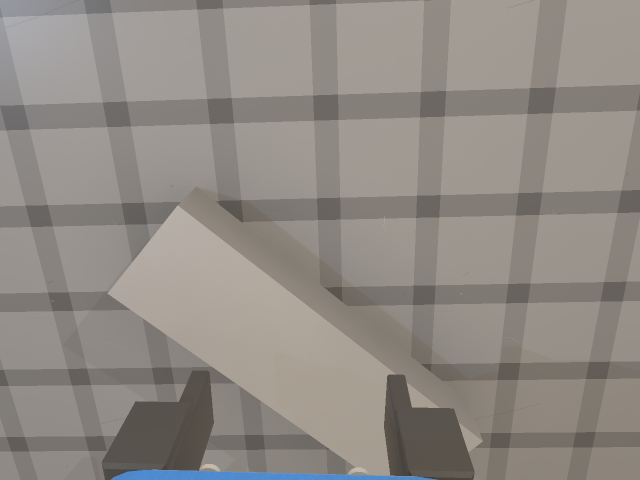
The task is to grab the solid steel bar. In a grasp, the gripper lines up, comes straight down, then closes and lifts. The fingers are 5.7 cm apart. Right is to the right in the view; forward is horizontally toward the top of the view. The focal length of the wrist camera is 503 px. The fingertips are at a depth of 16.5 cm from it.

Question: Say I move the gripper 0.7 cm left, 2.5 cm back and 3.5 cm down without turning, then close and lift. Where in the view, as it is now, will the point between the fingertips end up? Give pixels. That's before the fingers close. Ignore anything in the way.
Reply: (288, 393)

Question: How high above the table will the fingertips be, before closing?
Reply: 1.5 cm

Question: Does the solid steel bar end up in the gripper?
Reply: No

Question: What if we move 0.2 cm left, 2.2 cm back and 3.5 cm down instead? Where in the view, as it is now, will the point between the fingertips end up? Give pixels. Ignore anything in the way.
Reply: (298, 388)

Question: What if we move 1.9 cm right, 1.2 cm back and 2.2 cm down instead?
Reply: (353, 388)

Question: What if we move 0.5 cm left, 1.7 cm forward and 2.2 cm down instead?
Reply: (288, 321)

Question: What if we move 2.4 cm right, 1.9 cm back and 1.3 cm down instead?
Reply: (367, 419)

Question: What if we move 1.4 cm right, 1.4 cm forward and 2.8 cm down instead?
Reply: (339, 319)

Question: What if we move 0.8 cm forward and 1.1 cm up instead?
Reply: (295, 403)

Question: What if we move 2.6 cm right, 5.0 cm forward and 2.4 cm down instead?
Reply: (378, 231)

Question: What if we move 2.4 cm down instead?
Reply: (302, 357)
